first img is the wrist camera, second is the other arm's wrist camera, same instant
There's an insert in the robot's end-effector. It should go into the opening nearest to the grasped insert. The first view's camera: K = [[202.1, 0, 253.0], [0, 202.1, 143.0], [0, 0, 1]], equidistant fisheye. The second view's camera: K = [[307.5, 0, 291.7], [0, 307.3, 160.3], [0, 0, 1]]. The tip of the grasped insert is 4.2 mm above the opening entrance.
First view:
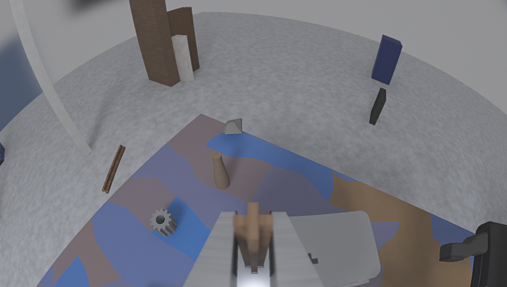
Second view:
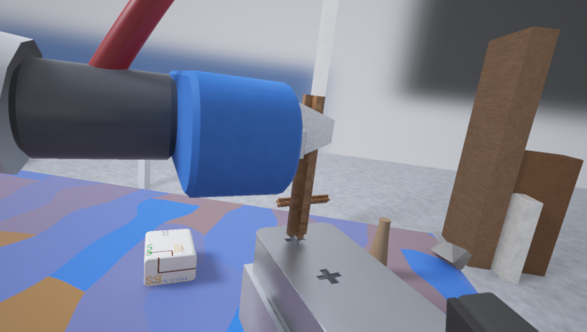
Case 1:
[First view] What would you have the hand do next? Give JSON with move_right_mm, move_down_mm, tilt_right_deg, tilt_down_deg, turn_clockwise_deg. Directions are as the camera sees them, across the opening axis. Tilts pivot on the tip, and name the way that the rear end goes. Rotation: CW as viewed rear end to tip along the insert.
{"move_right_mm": 0.0, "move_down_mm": 0.0, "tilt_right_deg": 0, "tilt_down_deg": 0, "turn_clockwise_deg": 0}
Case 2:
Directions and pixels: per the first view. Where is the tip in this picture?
(254, 263)
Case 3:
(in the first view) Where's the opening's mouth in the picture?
(254, 264)
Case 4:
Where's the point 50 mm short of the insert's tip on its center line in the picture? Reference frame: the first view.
(253, 249)
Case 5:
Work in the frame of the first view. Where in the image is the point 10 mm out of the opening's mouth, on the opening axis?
(254, 262)
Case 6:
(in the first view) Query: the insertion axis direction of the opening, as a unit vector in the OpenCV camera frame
[0.00, 0.69, 0.73]
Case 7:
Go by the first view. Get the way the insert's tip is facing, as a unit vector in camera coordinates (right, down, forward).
[0.01, 0.69, 0.73]
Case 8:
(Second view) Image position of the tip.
(296, 233)
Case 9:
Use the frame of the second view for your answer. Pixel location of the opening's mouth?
(295, 239)
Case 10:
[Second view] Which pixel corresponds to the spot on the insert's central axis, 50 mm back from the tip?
(305, 162)
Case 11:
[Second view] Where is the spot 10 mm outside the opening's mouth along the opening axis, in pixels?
(297, 225)
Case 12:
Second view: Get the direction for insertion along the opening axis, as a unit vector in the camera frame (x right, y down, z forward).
[-0.12, 0.97, 0.22]
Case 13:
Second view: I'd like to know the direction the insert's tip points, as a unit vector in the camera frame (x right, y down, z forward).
[-0.12, 0.97, 0.22]
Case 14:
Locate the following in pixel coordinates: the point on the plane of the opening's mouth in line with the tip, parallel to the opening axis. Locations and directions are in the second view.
(295, 239)
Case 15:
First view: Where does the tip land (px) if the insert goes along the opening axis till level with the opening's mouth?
(254, 264)
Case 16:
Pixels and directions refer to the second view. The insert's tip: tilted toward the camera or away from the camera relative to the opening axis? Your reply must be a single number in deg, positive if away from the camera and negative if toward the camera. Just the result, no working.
0
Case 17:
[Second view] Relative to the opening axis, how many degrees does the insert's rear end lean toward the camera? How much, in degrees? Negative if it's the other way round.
0
